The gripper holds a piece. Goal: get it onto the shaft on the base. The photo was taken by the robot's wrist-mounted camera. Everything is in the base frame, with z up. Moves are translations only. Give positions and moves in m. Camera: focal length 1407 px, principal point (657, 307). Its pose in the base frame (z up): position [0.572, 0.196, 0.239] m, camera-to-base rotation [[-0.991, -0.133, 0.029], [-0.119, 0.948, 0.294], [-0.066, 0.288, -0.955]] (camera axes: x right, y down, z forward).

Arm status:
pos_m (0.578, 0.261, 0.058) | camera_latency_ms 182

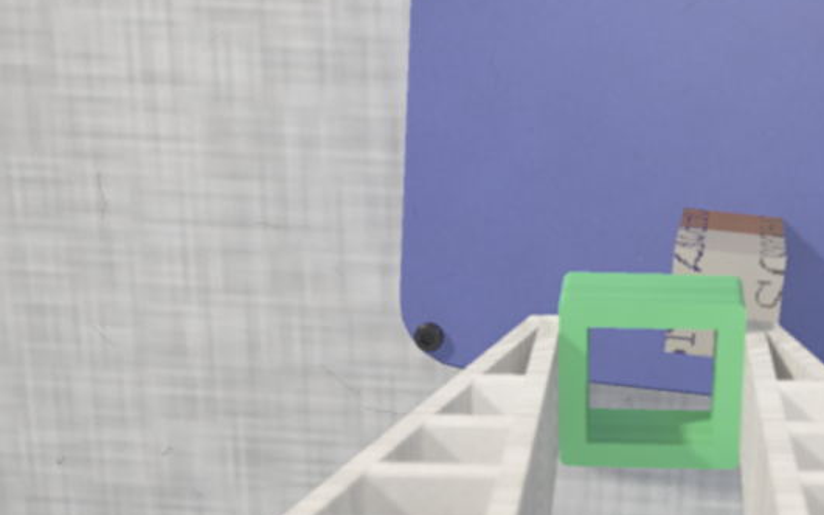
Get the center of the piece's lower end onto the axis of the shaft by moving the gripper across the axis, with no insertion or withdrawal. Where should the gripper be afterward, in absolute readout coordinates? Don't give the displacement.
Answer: (0.569, 0.255, 0.058)

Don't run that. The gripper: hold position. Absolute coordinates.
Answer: (0.578, 0.261, 0.058)
